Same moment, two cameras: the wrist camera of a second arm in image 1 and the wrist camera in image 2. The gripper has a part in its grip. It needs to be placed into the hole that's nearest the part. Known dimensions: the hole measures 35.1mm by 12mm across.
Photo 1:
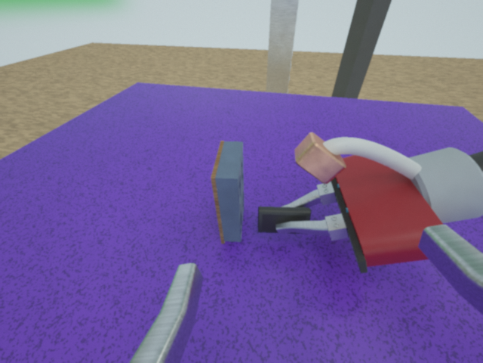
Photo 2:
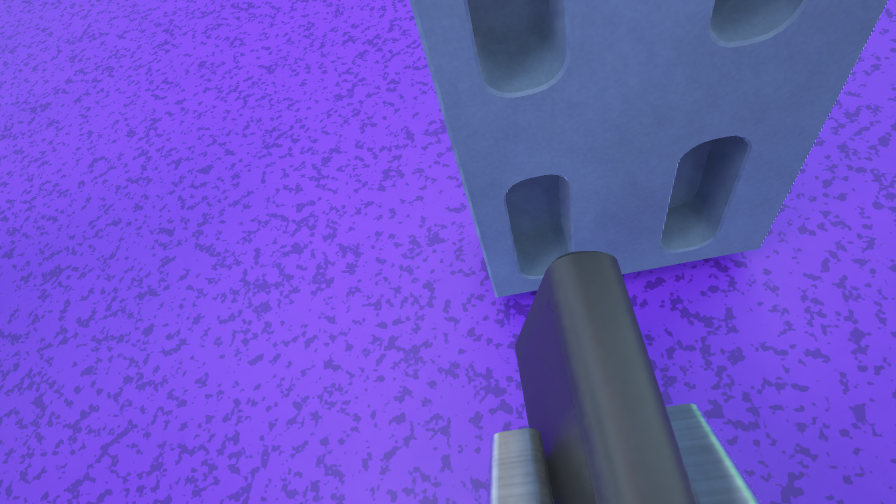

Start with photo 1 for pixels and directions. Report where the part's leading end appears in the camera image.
[257, 219]
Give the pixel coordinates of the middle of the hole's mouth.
[241, 221]
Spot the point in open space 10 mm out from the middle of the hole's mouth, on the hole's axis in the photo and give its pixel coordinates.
[249, 222]
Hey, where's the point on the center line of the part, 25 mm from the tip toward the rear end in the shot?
[278, 220]
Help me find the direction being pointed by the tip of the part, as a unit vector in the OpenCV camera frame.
[-1.00, -0.02, 0.06]
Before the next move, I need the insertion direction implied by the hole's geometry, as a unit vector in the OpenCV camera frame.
[-1.00, -0.03, 0.04]
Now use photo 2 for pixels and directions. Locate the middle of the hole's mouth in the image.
[542, 233]
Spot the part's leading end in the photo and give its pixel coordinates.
[559, 305]
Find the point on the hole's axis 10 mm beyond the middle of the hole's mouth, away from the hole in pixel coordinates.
[552, 275]
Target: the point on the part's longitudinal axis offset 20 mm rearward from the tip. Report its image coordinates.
[586, 419]
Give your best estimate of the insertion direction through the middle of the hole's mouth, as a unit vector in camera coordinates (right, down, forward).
[-0.10, -0.83, 0.55]
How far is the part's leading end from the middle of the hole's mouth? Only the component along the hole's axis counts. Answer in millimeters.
20.0 mm
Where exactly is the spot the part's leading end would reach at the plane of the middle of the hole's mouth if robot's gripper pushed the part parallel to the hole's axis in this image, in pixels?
[537, 214]
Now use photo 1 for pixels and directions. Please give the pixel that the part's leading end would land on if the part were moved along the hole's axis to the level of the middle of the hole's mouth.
[241, 218]
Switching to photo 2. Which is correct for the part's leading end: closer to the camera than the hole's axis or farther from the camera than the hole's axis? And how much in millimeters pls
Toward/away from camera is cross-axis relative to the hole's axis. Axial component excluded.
6.8 mm closer
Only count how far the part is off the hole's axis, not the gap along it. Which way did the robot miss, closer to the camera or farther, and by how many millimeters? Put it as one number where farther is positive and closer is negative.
-6.8 mm
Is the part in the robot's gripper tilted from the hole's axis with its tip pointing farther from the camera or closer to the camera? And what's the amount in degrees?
1° farther
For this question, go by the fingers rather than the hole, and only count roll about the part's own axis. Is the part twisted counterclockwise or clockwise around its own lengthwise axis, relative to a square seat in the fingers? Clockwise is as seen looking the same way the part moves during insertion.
Clockwise
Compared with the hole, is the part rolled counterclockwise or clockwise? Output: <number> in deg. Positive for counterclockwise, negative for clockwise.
-17
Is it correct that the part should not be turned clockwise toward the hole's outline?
Yes
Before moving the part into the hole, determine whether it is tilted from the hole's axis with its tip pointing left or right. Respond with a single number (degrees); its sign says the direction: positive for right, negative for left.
0
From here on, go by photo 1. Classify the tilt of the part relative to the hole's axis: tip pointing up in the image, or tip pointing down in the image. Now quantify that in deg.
1° down
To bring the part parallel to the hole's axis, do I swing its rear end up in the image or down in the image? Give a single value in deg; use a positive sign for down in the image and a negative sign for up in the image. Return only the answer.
+1
